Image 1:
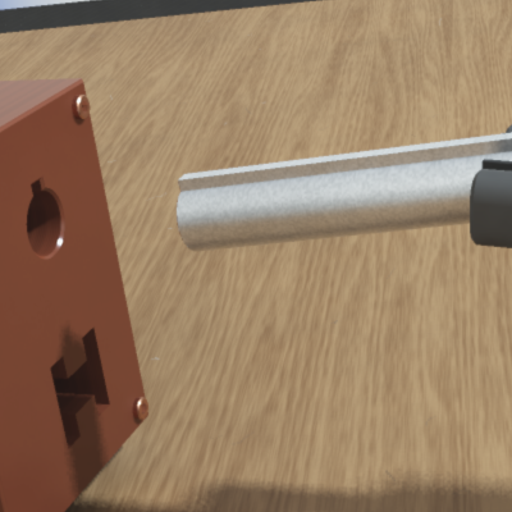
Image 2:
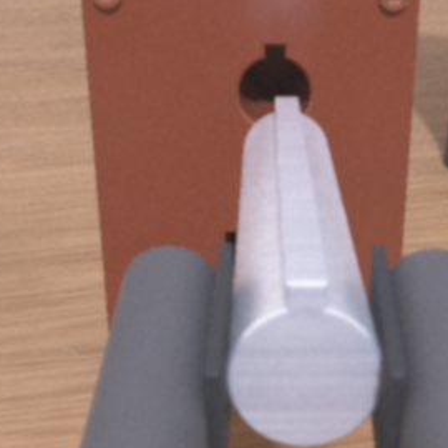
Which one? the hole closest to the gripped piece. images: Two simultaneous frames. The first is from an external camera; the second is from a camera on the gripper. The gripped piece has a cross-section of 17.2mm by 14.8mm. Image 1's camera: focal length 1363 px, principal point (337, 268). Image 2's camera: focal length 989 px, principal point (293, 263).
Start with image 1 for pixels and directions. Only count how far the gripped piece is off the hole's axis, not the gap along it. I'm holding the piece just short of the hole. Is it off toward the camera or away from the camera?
It's off away from the camera.

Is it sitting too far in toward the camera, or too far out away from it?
Too far out away from it

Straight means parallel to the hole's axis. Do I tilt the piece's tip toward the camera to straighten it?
Yes.
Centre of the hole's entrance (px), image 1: (46, 223)
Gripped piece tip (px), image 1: (191, 218)
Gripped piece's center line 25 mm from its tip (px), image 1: (295, 206)
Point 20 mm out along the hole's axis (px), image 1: (123, 224)
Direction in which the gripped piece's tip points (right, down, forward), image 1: [-0.93, 0.09, 0.37]
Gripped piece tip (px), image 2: (285, 152)
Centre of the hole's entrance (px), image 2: (274, 94)
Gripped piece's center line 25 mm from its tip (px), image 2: (289, 193)
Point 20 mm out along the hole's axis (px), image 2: (275, 125)
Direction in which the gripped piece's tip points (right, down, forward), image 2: [-0.03, -0.35, 0.94]
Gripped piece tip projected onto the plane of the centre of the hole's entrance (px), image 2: (283, 90)
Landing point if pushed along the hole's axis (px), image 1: (49, 217)

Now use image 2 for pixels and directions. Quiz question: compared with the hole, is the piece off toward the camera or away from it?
Toward it
